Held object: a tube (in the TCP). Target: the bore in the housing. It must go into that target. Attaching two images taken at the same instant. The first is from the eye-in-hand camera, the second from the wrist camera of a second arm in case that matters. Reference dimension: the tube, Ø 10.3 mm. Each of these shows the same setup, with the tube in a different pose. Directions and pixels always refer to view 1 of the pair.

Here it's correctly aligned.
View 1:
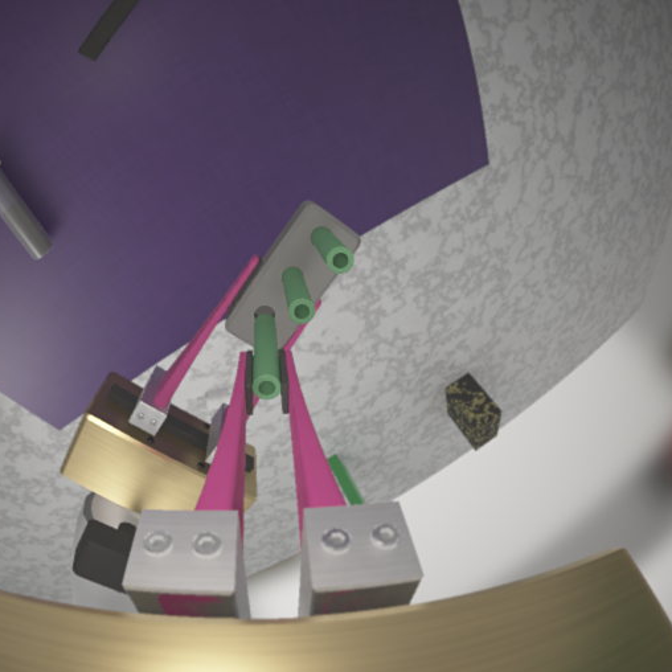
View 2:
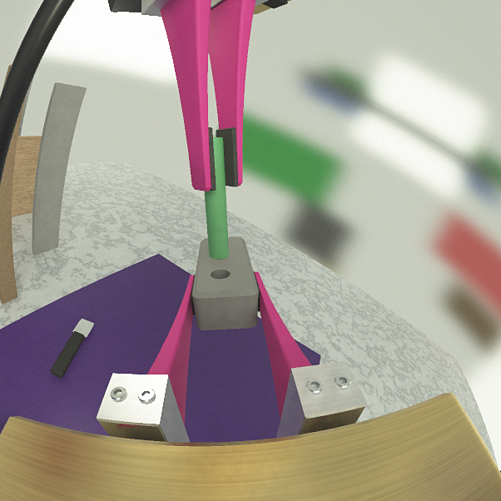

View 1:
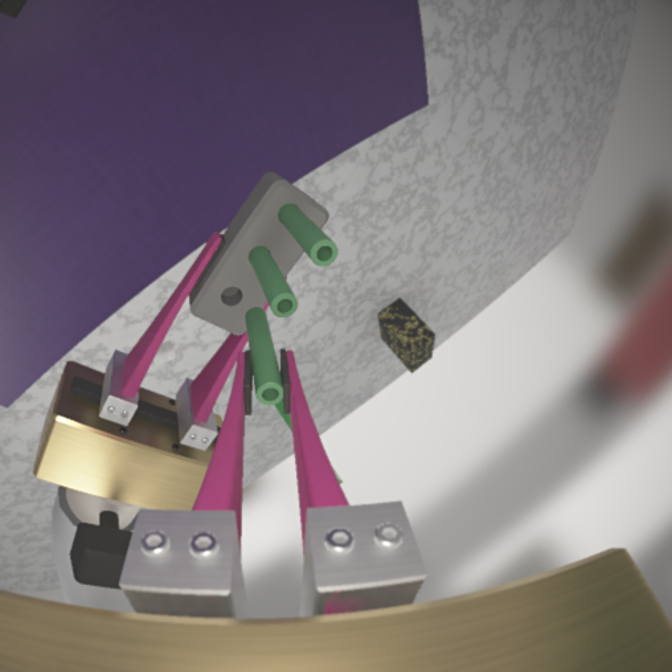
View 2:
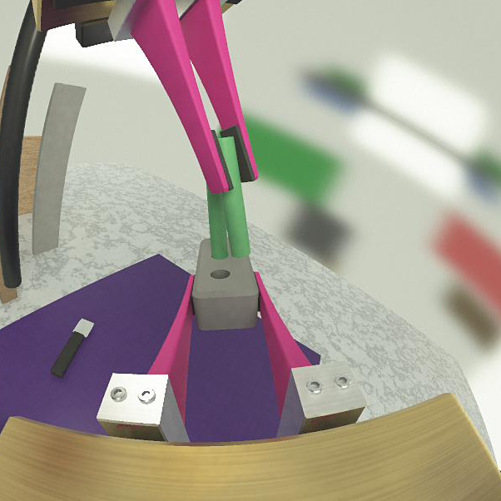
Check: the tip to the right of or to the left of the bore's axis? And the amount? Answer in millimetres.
right, 7.9 mm

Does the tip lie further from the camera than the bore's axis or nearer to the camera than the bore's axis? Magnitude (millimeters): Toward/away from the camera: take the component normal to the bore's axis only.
further, 8.3 mm
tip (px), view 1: (255, 316)
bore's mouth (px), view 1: (231, 296)
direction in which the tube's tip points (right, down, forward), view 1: [-0.12, -0.55, 0.82]
